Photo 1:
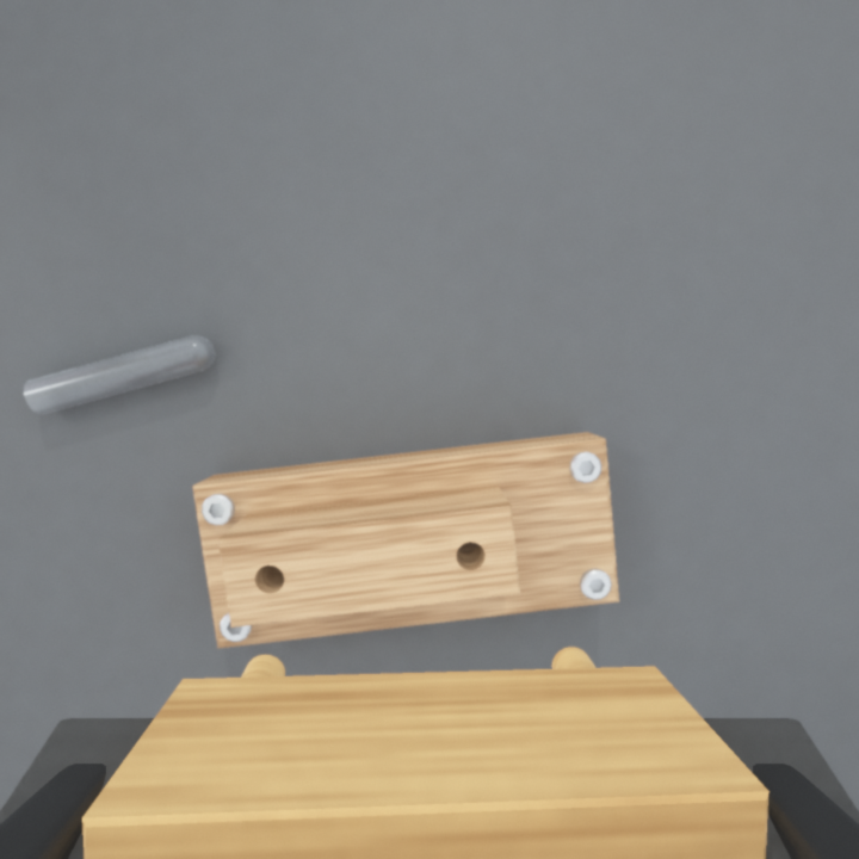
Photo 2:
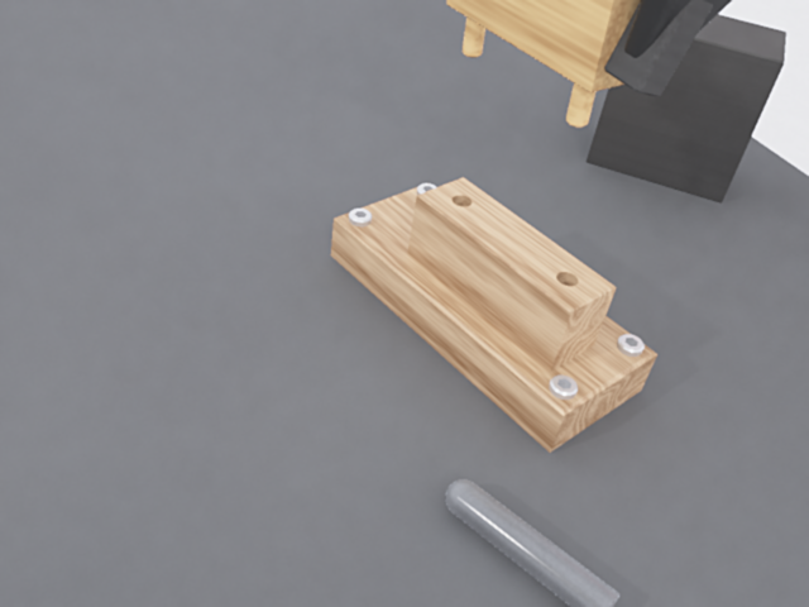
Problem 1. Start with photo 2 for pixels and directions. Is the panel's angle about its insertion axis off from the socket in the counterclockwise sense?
No.
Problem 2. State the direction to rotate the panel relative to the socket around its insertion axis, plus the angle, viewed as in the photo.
counterclockwise, 6°
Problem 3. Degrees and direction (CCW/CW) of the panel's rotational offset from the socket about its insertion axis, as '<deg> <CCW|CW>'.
6 CW
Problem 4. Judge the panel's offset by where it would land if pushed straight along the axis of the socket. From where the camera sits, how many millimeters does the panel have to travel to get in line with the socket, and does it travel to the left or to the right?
6.7 mm, to the right
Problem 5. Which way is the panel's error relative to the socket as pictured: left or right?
Left
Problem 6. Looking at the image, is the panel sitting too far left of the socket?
Yes
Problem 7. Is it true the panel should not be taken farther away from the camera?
Yes
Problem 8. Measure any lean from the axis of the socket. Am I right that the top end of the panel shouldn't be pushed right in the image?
No
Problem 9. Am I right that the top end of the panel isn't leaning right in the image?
Yes
